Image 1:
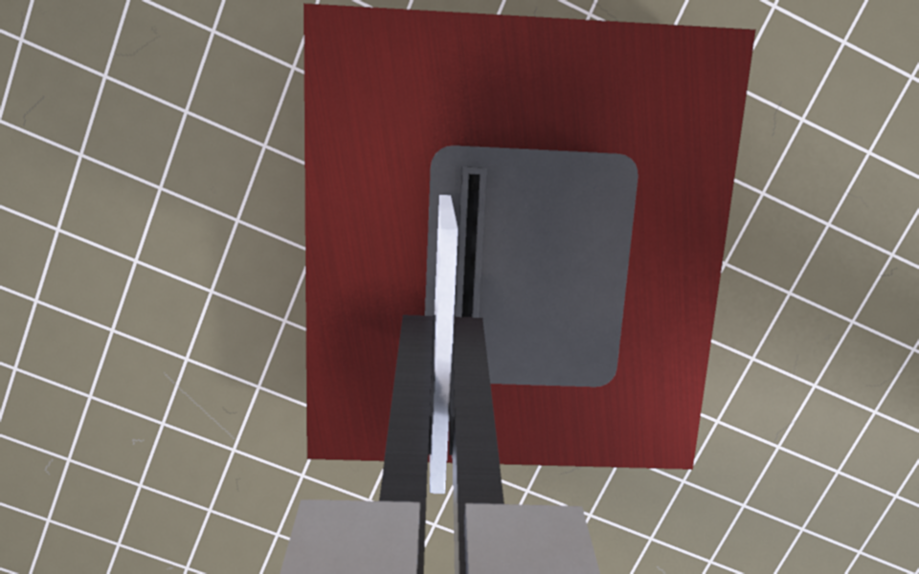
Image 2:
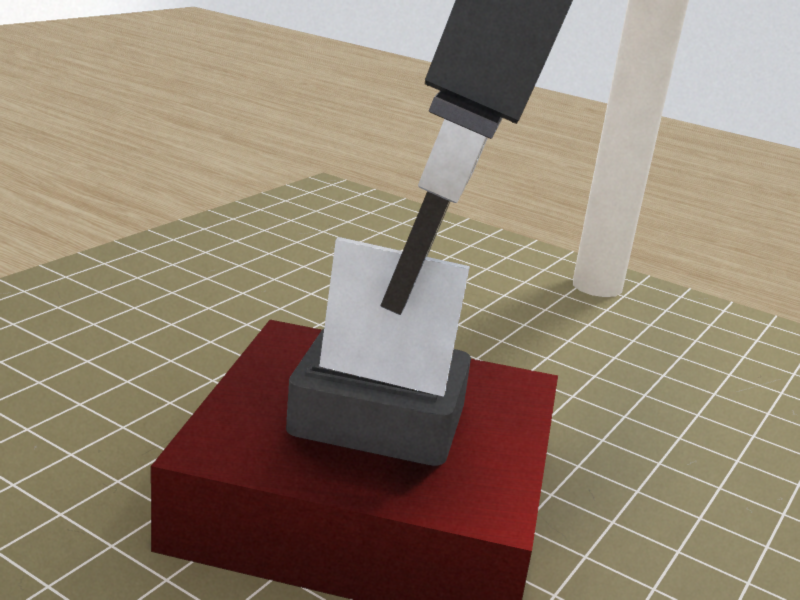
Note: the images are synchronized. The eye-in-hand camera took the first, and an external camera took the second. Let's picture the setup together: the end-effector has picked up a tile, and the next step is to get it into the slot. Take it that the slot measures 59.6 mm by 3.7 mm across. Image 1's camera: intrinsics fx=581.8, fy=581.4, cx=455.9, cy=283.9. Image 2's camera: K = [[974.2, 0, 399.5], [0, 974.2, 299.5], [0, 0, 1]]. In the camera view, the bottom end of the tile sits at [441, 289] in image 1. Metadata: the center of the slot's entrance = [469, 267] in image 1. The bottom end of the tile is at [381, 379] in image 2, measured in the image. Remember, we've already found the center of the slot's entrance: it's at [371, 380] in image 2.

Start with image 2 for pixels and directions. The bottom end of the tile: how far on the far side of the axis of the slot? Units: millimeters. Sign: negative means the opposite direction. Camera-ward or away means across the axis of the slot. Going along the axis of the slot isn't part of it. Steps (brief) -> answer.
Leading end at [381, 379], slot at [371, 380]
Gap along the axis ≈ 6.6 mm
Pushed straight in, it lands at [380, 392]
Its miss has a component of 10.9 px towards the camera
Scale that way ≈ 1.07 px/mm
Offset = 10.9 / 1.07 = 10.2 mm
So: -10.2
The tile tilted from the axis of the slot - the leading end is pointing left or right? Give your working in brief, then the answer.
Leading end at [381, 379]
30 mm back along its center line: [391, 322]
If it were straight, that would be at [388, 322]
The difference has a component of 3.0 px right
At about 2.23 px/mm, that's 3.0 / 2.23 = 1.3 mm
Its rear end leans asin(1.3 / 30) = 2° that way, so its leading end points left
So: Left
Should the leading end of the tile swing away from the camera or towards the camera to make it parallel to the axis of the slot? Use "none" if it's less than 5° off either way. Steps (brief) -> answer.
Leading end at [381, 379]
30 mm back along its center line: [391, 322]
If it were straight, that would be at [388, 322]
The difference has a component of 0.2 px towards the camera
At about 0.99 px/mm, that's 0.2 / 0.99 = 0.2 mm
Its rear end leans asin(0.2 / 30) = 0° that way
So: none
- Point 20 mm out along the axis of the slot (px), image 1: [473, 279]
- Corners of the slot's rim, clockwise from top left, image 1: [468, 173], [480, 174], [470, 354], [459, 354]
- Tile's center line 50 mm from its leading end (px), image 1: [442, 345]
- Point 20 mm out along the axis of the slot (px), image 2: [375, 343]
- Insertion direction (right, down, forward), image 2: [-0.10, 0.90, 0.42]
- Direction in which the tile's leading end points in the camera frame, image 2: [-0.15, 0.89, 0.43]
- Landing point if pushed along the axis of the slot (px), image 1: [440, 285]
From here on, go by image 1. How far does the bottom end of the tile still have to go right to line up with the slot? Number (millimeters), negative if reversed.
9.4
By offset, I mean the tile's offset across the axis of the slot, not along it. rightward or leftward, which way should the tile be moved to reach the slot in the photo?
rightward
